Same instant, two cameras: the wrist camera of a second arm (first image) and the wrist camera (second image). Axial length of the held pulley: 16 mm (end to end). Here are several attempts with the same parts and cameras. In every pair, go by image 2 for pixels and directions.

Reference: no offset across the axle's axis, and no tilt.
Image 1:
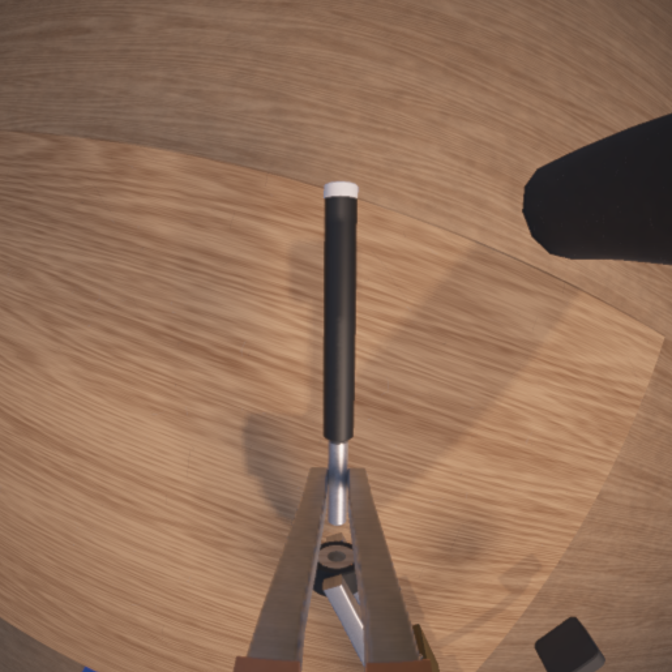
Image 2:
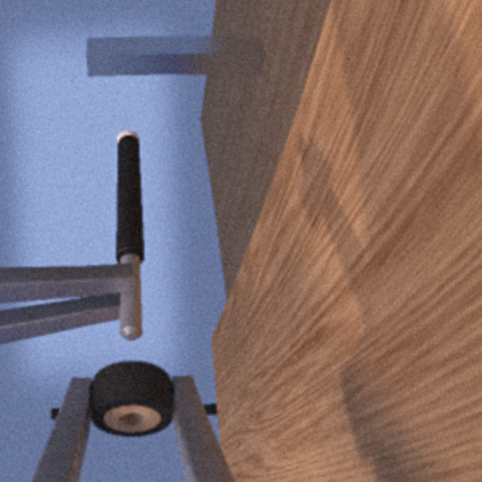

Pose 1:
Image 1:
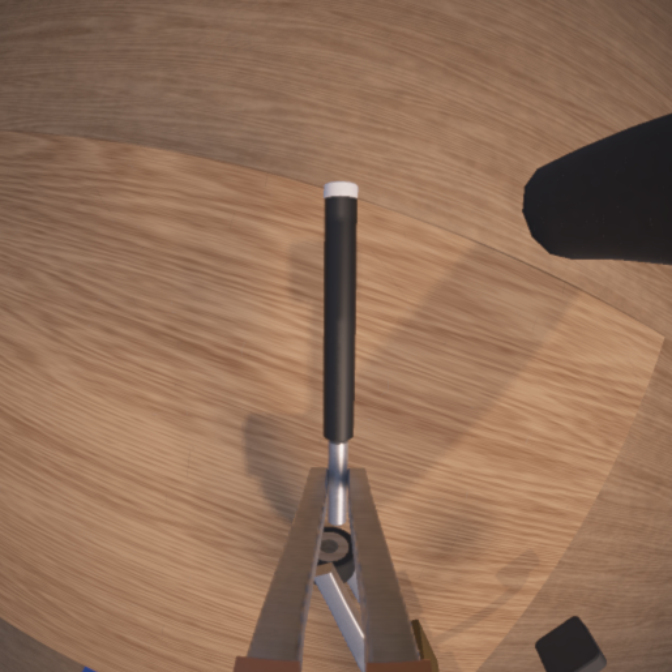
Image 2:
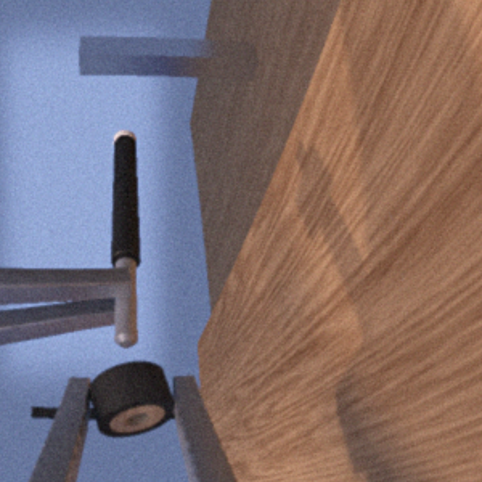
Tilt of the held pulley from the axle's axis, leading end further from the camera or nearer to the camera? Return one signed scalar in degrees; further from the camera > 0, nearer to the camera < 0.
-3

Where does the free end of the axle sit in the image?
[126, 344]

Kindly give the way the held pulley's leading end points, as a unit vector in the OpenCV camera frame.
[-0.23, -0.68, 0.70]

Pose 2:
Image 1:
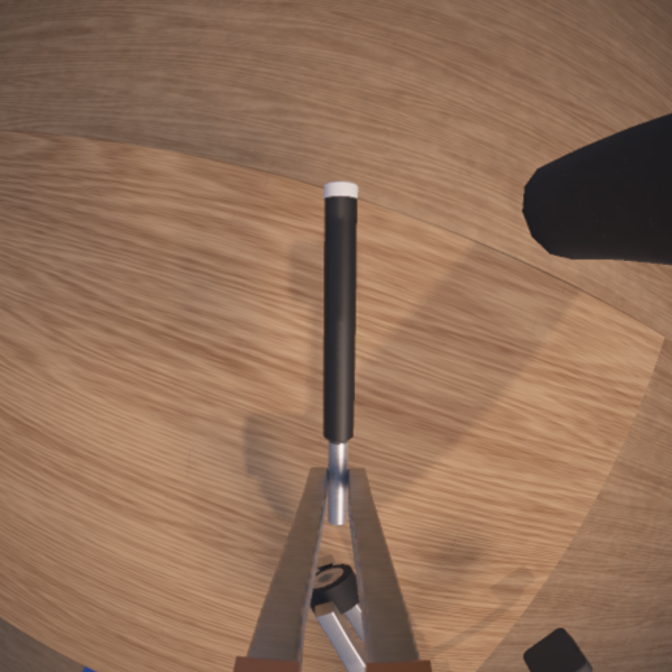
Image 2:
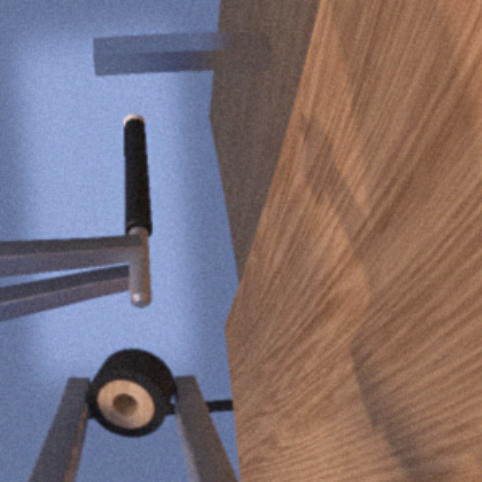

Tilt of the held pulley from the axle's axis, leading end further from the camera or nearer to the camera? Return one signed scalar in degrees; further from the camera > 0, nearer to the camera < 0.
26

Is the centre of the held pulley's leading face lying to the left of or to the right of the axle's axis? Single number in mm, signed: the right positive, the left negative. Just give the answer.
-2.1

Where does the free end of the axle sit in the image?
[140, 304]

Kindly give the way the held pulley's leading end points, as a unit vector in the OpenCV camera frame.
[0.28, -0.27, 0.92]

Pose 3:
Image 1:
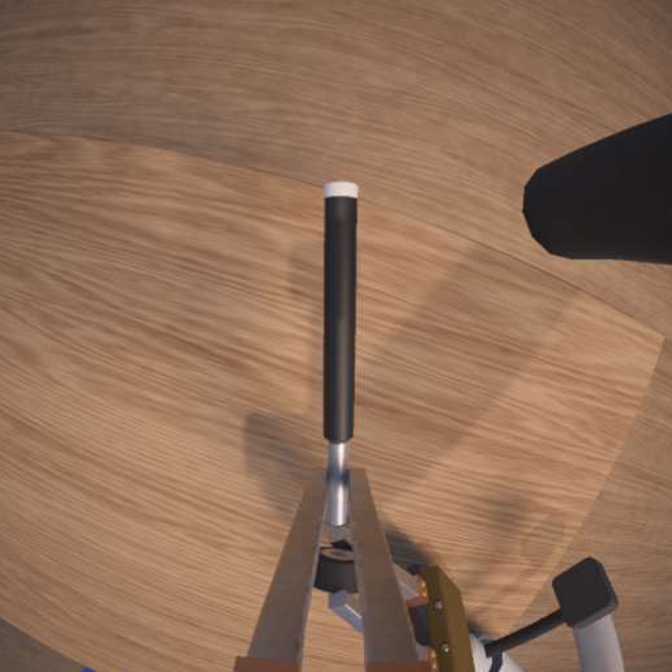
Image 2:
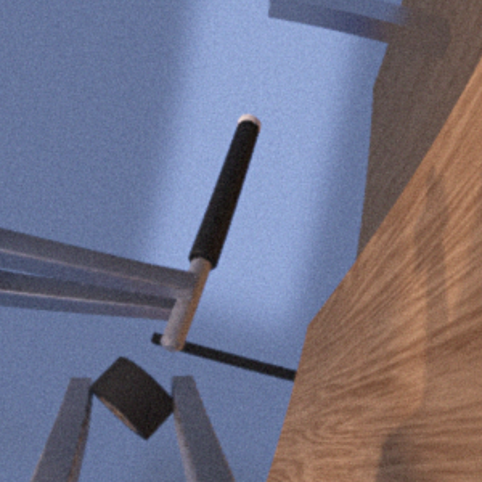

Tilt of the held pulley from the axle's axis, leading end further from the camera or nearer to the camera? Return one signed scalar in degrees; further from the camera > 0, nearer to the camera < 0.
-12

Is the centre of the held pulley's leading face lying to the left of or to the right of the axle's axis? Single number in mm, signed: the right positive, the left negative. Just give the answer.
-3.0

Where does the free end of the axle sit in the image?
[169, 348]

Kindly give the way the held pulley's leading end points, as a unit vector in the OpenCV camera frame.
[0.69, -0.65, 0.32]

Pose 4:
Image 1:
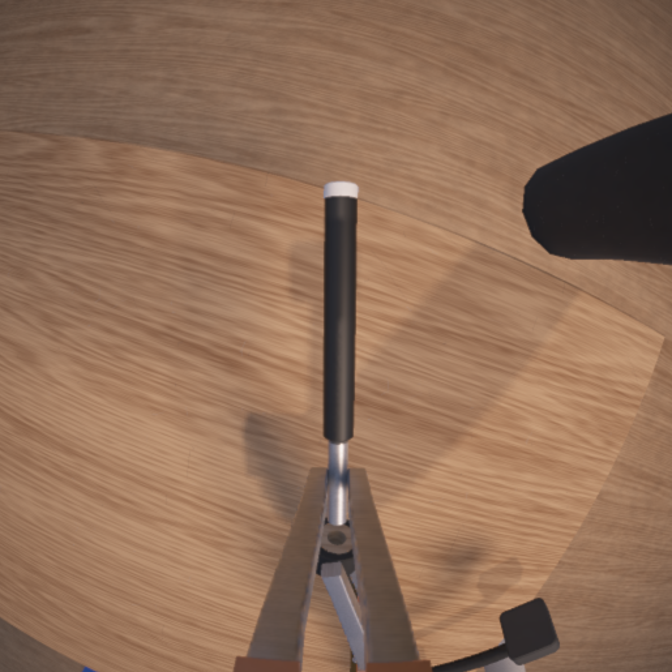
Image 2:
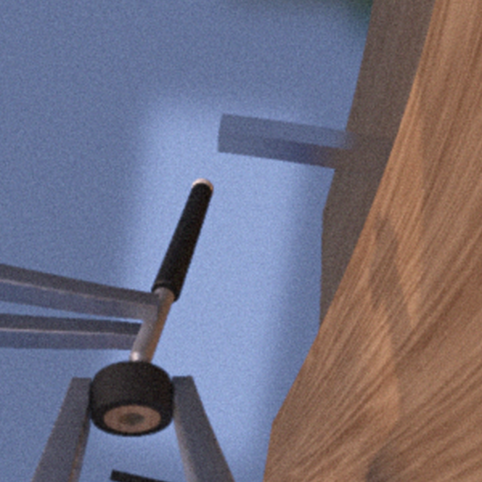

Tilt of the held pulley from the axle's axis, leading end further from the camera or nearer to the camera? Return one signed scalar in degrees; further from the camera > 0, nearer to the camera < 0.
-5

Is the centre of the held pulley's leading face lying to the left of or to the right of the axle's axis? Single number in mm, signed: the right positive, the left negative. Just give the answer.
0.0

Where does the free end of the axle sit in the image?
[138, 364]

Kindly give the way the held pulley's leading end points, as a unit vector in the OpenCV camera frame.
[0.01, -0.67, 0.75]

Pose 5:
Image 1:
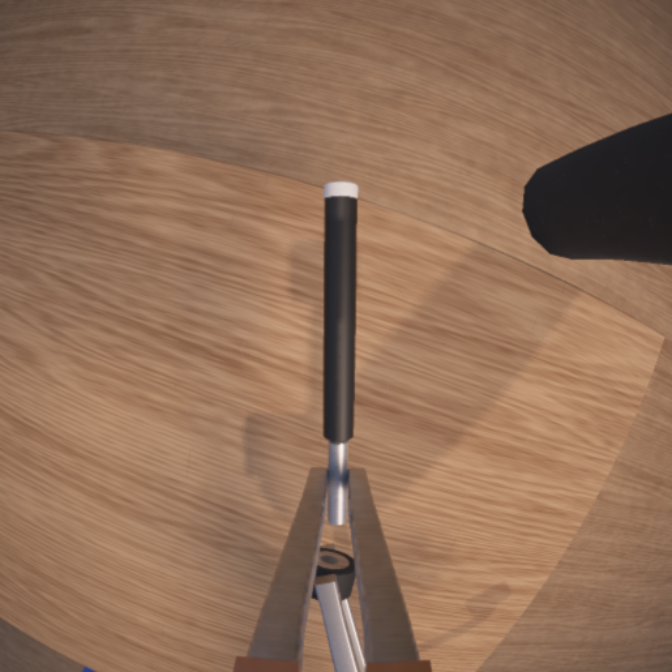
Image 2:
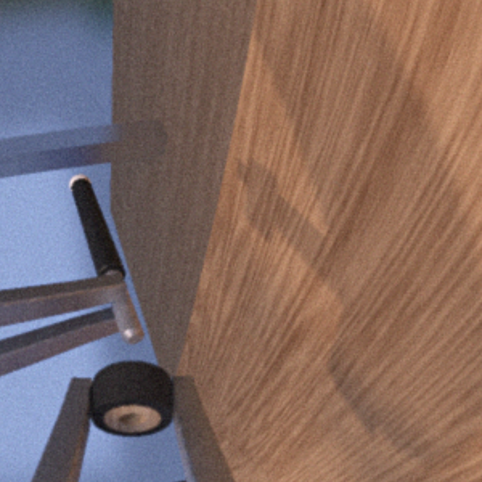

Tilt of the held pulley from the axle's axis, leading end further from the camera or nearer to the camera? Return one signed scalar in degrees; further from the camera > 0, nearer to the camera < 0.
-8

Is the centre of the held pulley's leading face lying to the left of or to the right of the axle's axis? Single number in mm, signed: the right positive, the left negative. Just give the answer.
-6.0

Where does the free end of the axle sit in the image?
[134, 339]

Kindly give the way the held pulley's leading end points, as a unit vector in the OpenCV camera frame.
[0.01, -0.67, 0.75]
